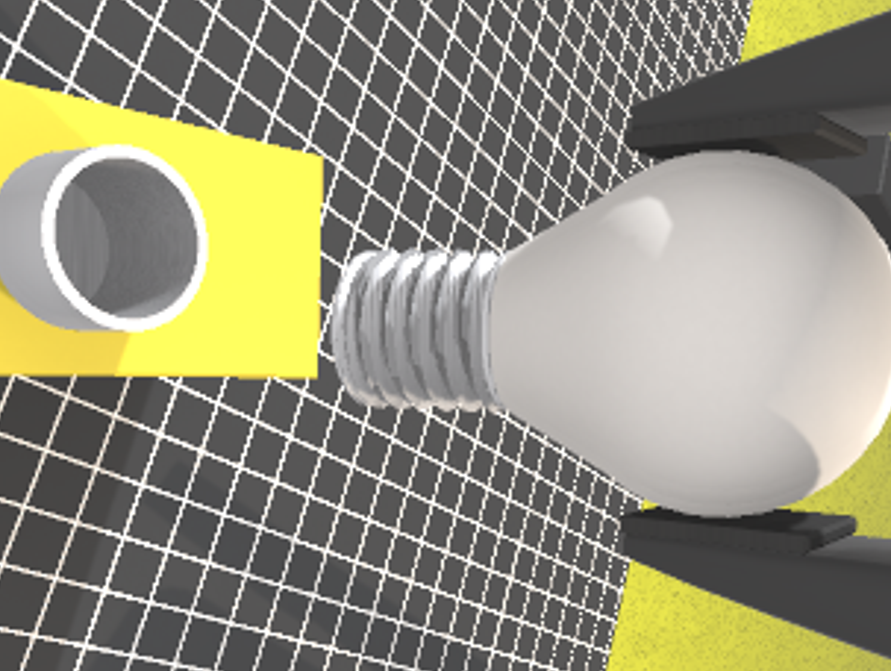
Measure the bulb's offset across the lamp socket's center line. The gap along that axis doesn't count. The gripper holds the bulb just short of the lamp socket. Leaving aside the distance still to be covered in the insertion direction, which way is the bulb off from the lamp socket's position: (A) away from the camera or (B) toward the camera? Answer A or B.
A
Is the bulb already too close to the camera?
No
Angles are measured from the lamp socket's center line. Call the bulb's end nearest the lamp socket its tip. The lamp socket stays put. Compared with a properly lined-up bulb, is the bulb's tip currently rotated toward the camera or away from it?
The tip is rotated 17.3° toward the camera.
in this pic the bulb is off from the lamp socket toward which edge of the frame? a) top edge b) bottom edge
b
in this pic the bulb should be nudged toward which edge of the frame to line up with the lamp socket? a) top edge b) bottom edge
a
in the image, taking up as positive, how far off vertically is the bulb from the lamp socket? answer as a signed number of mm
-10.2 mm
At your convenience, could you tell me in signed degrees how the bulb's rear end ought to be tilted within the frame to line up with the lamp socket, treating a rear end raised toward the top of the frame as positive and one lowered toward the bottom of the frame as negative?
+1.5°
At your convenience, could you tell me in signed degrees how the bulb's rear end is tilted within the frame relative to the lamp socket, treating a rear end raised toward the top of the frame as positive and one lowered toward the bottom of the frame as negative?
-1.5°
